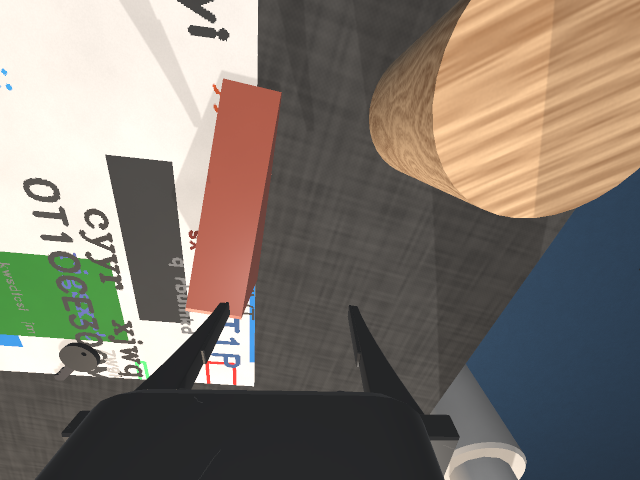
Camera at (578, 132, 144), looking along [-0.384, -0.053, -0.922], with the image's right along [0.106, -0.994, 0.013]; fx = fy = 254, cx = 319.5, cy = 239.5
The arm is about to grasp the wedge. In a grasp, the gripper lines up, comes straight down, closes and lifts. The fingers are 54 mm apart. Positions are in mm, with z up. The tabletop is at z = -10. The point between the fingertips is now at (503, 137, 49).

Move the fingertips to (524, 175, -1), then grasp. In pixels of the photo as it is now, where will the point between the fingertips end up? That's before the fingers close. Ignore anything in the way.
(236, 222)

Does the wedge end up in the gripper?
Yes.

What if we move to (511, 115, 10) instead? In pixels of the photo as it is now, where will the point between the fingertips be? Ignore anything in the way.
(333, 259)

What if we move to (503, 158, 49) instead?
(241, 305)
